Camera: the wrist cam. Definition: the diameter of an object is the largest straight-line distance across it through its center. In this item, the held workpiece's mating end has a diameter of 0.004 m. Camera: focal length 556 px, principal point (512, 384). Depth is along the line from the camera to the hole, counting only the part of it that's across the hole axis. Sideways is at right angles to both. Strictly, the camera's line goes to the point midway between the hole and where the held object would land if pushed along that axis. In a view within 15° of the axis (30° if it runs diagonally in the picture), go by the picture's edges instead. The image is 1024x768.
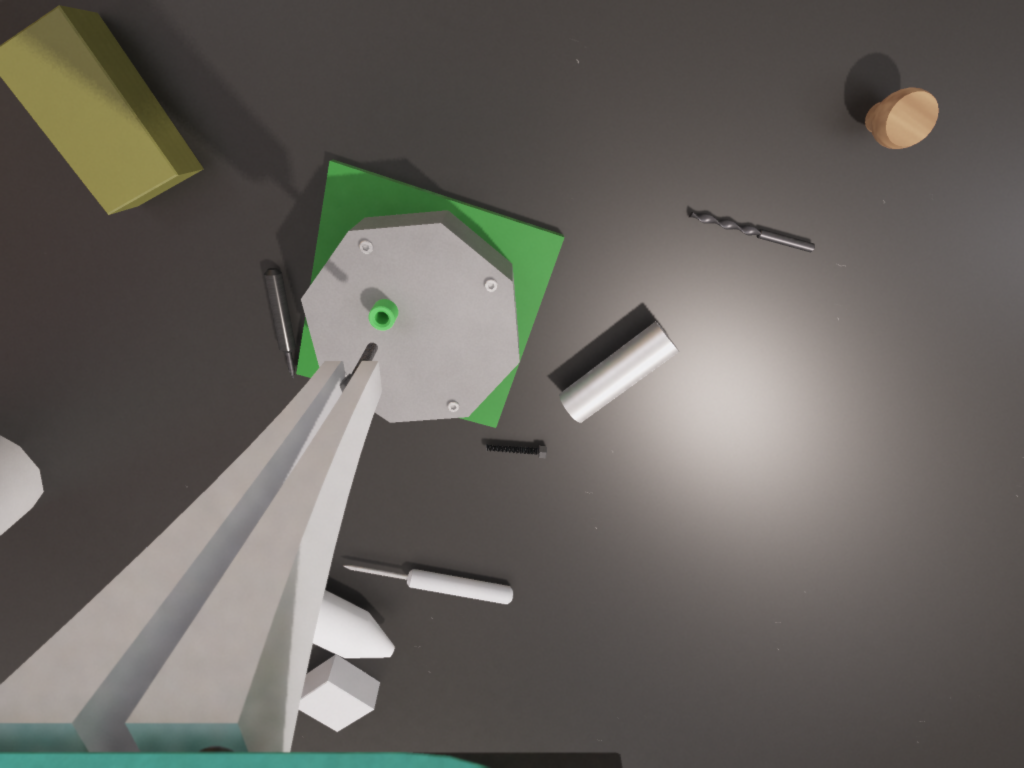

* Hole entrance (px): (381, 318)
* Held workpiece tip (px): (372, 347)
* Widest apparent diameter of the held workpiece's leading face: 11 px
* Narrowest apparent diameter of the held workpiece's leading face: 10 px
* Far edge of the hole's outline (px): (378, 324)
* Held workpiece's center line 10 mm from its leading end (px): (366, 359)
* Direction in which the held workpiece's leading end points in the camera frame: [0.00, -0.47, 0.88]
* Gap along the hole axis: 19.3 mm

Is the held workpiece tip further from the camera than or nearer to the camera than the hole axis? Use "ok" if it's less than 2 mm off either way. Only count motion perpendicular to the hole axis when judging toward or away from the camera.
Further

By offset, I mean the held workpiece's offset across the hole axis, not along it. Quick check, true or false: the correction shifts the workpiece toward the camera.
True

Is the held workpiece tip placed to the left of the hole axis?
No

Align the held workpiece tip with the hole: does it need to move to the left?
Yes
